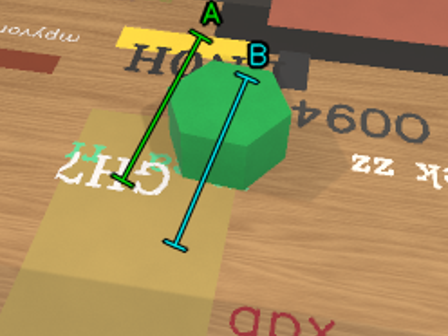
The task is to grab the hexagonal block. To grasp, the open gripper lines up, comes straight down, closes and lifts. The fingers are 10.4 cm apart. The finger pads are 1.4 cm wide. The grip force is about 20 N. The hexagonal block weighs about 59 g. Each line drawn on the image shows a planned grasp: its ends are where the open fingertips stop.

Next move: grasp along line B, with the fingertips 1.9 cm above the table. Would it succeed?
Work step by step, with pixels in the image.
Open fingertips: (175, 245) and (246, 77)
Way in: clear.
The fingers overlap it by 1.1 cm from their tips.
Width at the pads: 4.9 cm
Once gripped, the pads press on it head-on.
Weight: about 59 g
Center of mass: (227, 123), 0.1 cm horizontally from the middle of where it's gripped
The pads can hold that.
Answer: Yes
